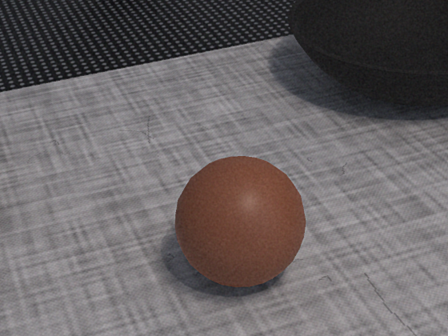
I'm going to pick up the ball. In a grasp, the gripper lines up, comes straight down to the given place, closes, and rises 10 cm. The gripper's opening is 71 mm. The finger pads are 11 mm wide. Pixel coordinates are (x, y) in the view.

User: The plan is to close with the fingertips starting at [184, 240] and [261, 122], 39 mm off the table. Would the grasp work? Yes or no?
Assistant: No
